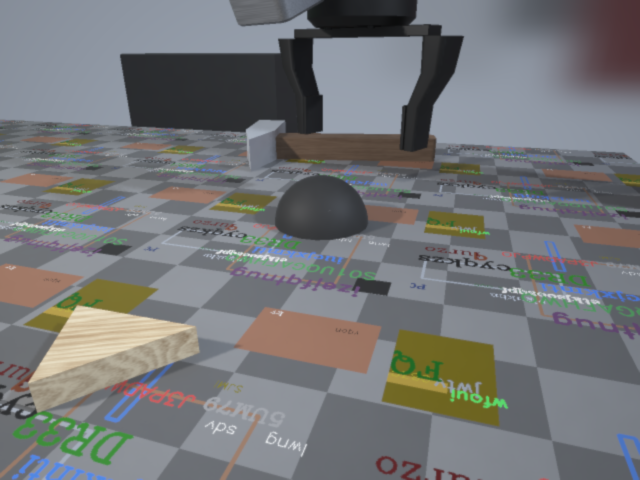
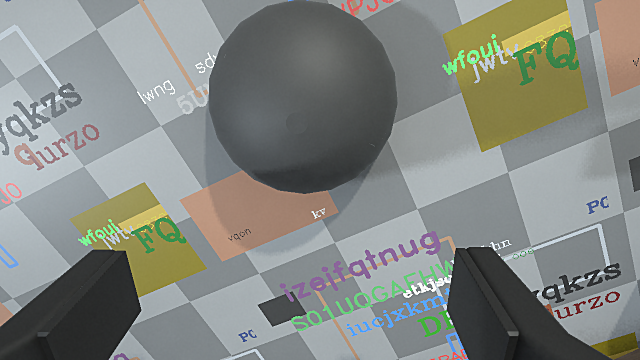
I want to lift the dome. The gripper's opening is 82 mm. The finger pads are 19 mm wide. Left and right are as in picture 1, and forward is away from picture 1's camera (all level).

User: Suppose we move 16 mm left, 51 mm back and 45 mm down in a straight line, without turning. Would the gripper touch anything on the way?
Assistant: Yes.
